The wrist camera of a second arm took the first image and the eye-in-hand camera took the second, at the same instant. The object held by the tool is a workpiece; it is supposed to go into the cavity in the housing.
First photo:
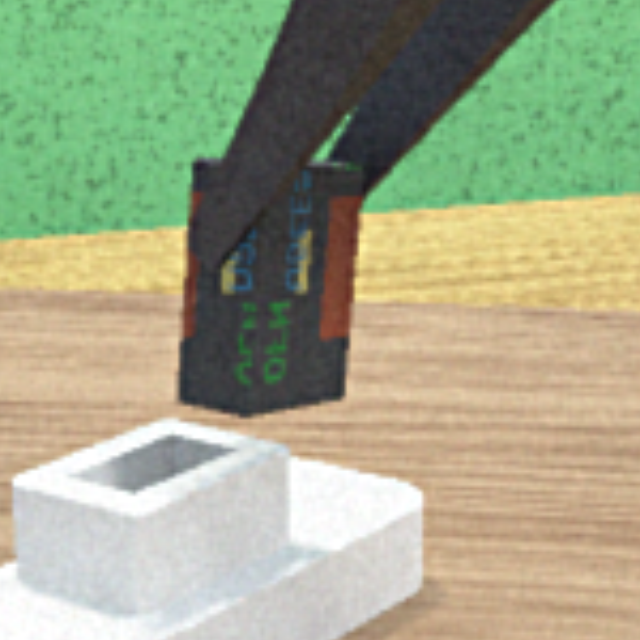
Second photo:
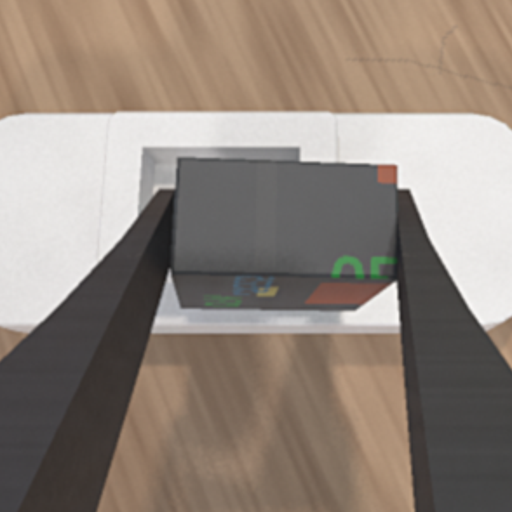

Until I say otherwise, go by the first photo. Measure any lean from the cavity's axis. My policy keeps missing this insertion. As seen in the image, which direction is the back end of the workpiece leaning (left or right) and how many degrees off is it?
Right, 5.2 degrees

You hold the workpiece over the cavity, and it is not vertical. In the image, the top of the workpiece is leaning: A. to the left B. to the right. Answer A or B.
B

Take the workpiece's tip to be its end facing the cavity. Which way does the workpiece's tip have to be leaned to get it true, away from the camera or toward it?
Away

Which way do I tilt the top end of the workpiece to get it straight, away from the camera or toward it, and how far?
Toward the camera, 5.7 degrees

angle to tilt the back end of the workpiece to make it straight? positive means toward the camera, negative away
+5.7°

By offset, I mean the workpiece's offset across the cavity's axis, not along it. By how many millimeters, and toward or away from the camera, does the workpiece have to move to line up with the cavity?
1.7 mm away from the camera.

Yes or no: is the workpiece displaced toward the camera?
Yes

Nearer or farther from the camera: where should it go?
farther

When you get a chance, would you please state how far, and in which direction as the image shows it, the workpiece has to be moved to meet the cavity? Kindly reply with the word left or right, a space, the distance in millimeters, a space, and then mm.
left 18.5 mm

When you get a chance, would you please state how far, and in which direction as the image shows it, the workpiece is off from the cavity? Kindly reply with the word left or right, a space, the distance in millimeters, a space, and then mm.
right 18.5 mm
